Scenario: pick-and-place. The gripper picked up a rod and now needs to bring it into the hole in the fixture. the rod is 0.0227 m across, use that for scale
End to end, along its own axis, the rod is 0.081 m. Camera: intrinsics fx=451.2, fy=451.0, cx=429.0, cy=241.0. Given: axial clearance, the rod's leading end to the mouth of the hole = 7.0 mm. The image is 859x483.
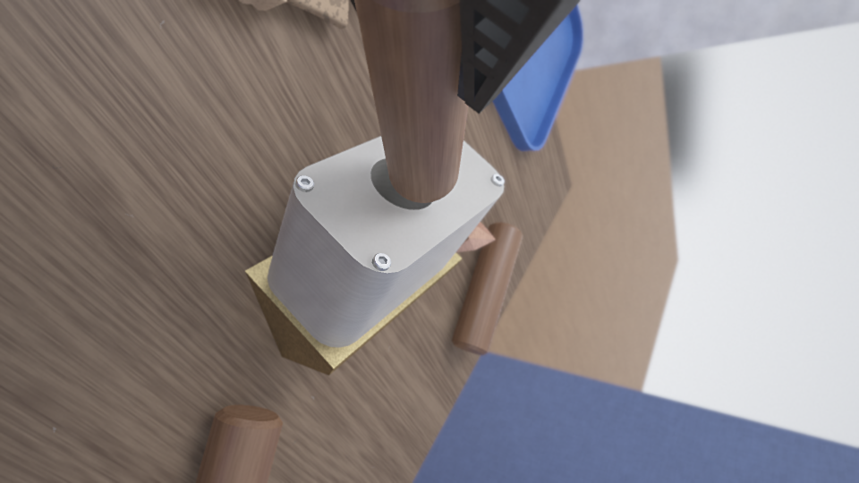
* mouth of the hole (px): (403, 183)
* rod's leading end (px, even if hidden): (423, 173)
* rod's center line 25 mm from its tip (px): (422, 132)
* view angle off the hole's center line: 50°
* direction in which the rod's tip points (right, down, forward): [0.00, 0.30, 0.95]
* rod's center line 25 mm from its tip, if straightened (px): (458, 113)
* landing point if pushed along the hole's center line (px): (415, 187)
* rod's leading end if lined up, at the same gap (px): (411, 168)
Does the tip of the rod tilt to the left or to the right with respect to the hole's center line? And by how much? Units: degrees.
14° right
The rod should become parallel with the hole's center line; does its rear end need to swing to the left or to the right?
right
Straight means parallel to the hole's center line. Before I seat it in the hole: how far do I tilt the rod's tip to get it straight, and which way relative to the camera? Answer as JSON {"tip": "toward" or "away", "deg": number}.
{"tip": "toward", "deg": 29}
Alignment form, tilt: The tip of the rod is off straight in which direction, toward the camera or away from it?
The tip is off straight by 29° away from the camera.
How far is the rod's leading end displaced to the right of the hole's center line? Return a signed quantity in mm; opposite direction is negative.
4.2
